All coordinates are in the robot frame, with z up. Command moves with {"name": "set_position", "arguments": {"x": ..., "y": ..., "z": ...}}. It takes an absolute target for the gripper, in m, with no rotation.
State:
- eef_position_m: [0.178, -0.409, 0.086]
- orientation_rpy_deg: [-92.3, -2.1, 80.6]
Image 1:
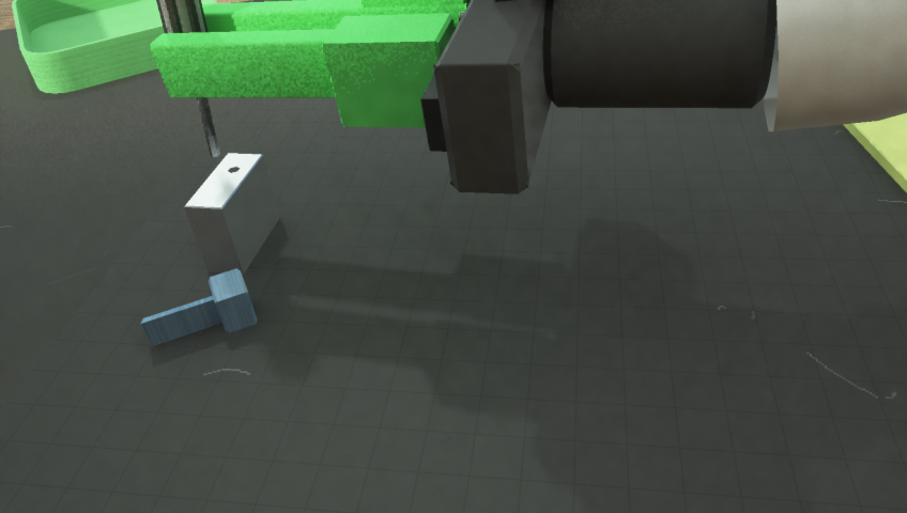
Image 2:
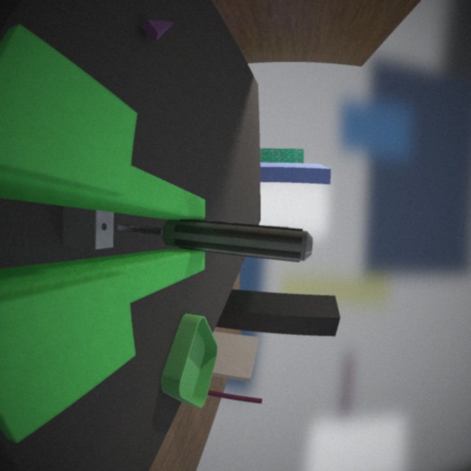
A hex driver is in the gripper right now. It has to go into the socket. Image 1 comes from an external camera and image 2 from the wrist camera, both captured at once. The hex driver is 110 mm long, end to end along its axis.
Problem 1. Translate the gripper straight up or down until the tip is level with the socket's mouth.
{"name": "set_position", "arguments": {"x": 0.178, "y": -0.409, "z": 0.079}}
